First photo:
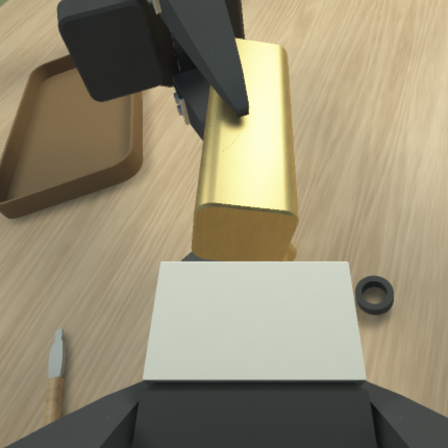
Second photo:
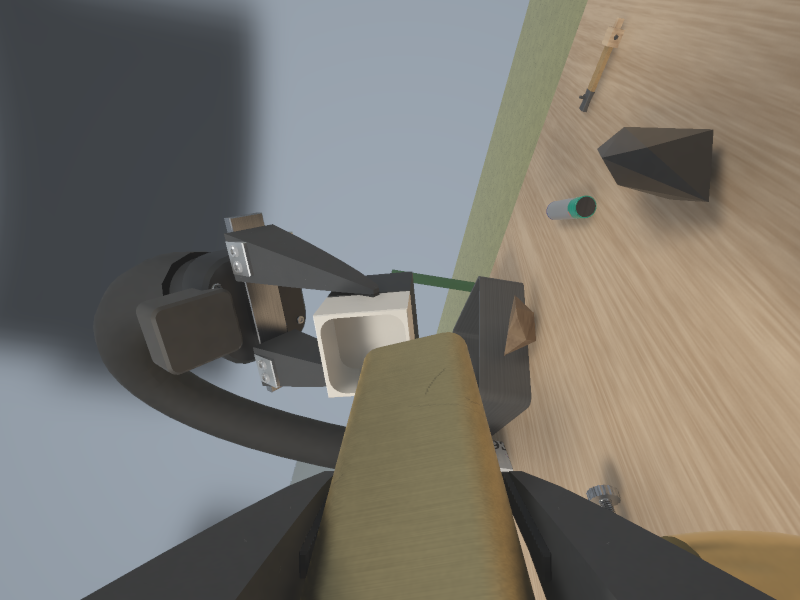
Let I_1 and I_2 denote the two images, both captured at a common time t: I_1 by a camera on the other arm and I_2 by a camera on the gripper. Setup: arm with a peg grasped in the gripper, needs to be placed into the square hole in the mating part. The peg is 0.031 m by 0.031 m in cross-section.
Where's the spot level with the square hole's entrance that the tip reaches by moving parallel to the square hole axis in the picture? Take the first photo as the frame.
(240, 334)
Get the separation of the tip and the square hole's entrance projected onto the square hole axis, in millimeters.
30.1
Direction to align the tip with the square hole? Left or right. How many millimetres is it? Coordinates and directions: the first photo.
3.4 mm right
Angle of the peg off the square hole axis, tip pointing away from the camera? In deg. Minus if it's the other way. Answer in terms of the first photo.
-1
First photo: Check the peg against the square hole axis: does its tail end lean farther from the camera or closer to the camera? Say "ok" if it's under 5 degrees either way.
ok
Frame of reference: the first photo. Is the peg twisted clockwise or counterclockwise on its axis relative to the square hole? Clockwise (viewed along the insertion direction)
counterclockwise
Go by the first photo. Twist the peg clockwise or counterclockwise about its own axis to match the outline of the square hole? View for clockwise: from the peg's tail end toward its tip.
clockwise
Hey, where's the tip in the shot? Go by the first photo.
(242, 238)
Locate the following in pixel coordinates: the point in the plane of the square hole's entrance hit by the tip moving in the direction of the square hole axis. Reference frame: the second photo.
(423, 342)
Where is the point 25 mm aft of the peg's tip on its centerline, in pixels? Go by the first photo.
(244, 178)
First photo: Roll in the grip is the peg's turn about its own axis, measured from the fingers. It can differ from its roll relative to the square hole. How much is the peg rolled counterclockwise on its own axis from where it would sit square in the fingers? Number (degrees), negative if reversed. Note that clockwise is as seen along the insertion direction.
13
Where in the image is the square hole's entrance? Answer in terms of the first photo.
(254, 299)
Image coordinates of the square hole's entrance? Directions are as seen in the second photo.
(365, 355)
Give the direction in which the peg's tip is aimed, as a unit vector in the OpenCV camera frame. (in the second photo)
[0.03, -0.35, 0.94]
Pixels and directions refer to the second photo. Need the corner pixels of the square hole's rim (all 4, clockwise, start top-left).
(317, 319), (403, 313), (411, 389), (331, 394)
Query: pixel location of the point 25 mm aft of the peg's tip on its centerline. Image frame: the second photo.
(424, 438)
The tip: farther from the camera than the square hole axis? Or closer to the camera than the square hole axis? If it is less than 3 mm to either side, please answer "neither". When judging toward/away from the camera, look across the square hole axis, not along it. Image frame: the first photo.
farther
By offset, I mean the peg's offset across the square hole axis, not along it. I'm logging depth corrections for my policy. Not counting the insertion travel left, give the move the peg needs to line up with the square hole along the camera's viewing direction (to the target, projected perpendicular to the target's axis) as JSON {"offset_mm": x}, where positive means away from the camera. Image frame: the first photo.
{"offset_mm": -22.5}
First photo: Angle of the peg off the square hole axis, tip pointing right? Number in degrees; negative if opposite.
-1
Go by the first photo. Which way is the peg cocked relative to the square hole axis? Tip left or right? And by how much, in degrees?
1 degree left
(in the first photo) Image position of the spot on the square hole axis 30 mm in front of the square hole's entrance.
(254, 194)
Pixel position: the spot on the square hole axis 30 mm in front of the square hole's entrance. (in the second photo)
(351, 399)
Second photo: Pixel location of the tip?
(422, 384)
